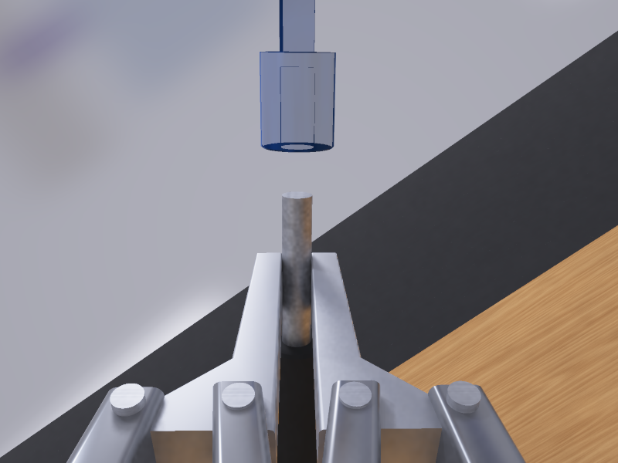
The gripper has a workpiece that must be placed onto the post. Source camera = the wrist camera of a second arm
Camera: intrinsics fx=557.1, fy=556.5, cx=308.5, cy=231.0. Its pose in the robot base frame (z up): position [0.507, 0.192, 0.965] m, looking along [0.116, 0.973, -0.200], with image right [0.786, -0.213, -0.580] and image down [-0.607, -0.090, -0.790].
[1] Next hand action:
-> It's lined up and straight, so slide it straight on.
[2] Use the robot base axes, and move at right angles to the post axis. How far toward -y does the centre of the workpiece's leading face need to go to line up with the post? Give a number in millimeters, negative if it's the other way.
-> 0
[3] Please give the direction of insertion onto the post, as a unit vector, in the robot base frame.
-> [-0.56, 0.20, -0.81]
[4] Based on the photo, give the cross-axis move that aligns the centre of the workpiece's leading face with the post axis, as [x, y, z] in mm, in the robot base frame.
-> [0.0, 0.0, 0.0]
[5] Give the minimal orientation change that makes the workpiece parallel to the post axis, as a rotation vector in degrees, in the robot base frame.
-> [0, 0, 0]
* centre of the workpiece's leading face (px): [297, 147]
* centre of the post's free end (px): [297, 195]
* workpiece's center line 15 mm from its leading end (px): [297, 65]
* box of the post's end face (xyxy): [281, 191, 312, 198]
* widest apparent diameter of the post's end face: 30 px
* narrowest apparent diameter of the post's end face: 7 px
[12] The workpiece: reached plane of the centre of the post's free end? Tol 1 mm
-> no
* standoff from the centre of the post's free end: 9 mm
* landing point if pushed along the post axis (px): [297, 195]
